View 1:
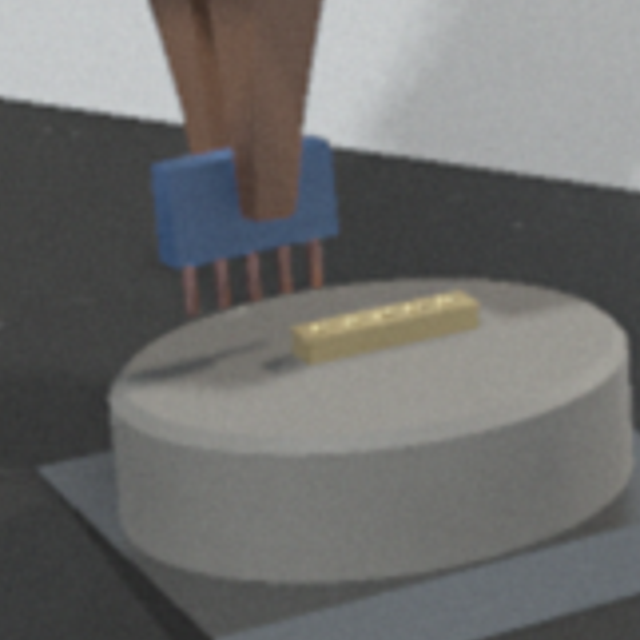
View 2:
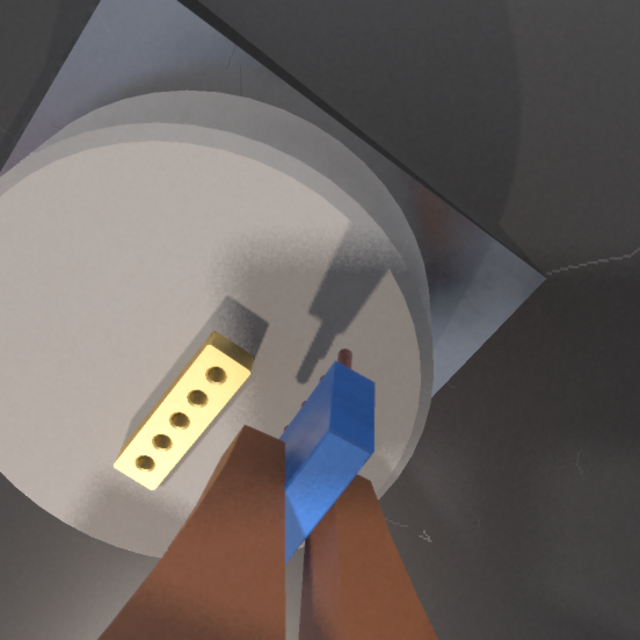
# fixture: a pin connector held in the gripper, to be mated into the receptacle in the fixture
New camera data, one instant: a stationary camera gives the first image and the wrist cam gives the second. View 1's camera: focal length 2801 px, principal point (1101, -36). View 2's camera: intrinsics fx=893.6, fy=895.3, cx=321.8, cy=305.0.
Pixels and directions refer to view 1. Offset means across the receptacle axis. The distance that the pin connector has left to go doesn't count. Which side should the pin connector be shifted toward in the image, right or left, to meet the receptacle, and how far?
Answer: Right, 19.3 mm
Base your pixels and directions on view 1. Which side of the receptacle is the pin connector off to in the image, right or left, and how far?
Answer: Left, 19.3 mm
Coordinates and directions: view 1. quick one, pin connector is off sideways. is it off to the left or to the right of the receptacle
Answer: to the left
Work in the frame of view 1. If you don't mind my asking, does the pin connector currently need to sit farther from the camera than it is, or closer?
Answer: closer
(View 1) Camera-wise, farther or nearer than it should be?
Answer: Farther
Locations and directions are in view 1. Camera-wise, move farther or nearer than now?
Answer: Nearer
